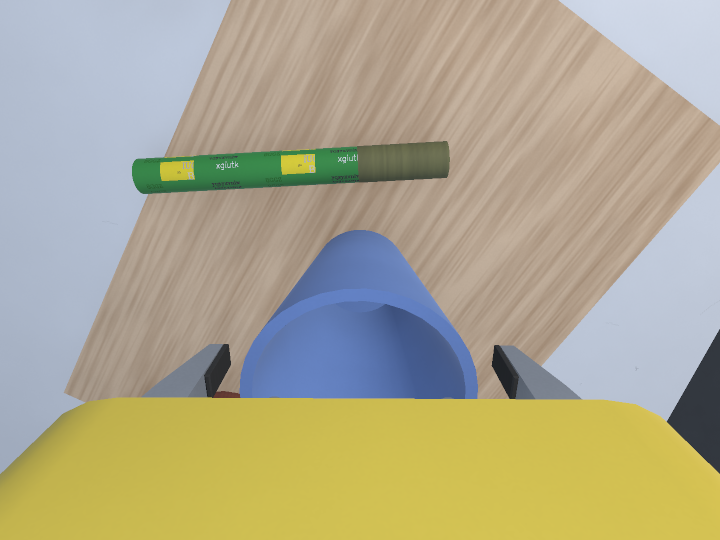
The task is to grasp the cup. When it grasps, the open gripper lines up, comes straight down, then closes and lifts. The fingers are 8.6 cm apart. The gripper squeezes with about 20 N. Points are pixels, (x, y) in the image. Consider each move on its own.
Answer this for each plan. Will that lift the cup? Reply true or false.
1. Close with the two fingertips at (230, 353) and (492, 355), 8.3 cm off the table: true
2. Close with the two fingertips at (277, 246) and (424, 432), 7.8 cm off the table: true
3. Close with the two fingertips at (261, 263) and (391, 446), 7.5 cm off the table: true
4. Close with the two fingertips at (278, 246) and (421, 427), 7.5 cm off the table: true
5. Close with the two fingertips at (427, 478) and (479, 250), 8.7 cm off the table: false
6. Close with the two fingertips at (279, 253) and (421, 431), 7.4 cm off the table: true
